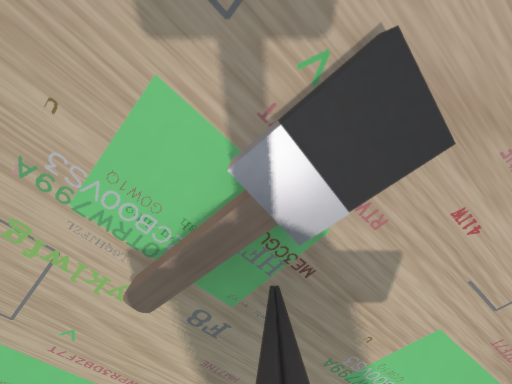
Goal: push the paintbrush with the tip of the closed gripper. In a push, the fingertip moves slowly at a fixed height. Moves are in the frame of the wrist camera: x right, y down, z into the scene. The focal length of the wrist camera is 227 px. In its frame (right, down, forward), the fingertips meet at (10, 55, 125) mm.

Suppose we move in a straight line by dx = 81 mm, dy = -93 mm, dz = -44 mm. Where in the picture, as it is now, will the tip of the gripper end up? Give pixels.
(509, 85)

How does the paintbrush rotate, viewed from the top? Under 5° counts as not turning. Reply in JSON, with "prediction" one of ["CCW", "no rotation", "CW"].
{"prediction": "no rotation"}

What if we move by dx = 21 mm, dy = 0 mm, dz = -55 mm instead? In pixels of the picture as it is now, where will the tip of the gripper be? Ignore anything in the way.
(357, 368)

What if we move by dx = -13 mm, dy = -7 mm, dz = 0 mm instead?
(249, 277)
